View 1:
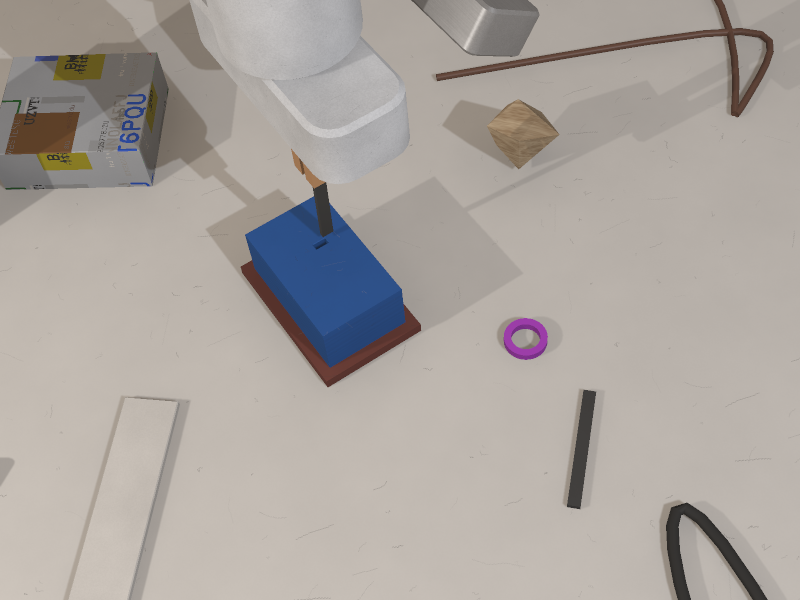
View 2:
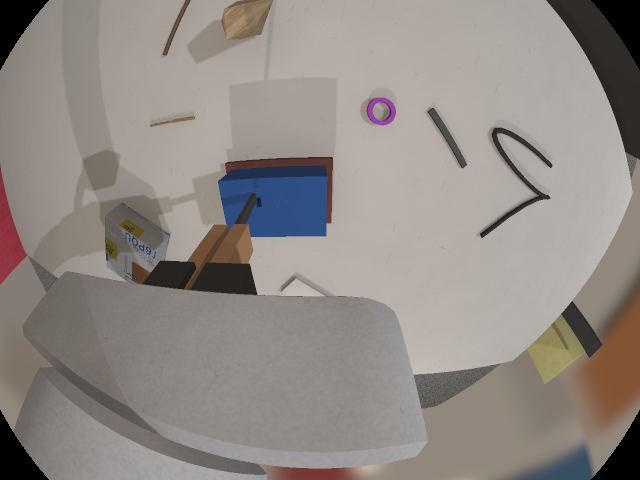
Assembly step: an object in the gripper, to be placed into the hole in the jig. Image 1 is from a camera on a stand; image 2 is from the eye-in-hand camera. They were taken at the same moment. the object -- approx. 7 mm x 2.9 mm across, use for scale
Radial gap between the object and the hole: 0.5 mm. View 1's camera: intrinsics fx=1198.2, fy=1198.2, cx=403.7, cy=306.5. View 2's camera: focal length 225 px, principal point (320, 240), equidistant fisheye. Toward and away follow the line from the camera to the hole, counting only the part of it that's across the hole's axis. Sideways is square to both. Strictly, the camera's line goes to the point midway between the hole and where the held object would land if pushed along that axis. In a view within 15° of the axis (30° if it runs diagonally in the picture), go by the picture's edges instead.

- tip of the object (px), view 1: (326, 232)
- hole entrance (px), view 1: (320, 243)
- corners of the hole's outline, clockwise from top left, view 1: (312, 244), (324, 237), (328, 242), (316, 249)
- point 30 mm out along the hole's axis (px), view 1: (314, 210)
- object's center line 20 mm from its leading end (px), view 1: (323, 212)
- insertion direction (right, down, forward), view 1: [0.06, 0.55, 0.84]
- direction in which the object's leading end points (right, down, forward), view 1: [0.03, 0.51, 0.86]
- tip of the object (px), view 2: (254, 197)
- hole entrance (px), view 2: (258, 202)
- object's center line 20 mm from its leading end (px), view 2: (248, 208)
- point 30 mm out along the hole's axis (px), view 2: (248, 220)
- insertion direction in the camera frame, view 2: [-0.01, -0.54, 0.84]
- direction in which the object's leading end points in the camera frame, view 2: [-0.06, -0.54, 0.84]
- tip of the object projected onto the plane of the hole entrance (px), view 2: (255, 195)
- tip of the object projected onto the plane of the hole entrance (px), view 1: (327, 236)
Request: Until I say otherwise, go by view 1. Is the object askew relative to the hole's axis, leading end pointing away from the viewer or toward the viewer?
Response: away
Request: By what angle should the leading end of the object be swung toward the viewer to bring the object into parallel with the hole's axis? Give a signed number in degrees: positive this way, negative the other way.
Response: 2
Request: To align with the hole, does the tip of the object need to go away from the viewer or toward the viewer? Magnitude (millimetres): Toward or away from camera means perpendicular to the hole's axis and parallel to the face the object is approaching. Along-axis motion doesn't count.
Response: 3.9 mm toward
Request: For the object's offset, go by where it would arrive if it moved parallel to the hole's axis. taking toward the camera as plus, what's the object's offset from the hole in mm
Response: -3.9 mm
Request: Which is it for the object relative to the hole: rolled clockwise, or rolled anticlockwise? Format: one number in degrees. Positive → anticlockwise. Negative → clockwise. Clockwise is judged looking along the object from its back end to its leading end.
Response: 0
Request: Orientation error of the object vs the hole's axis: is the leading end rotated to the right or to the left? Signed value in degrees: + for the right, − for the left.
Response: -1
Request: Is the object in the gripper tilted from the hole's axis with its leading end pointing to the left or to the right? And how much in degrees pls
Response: 1° left
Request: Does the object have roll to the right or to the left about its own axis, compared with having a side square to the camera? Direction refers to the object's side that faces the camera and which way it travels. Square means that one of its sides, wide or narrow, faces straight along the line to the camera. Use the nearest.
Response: right
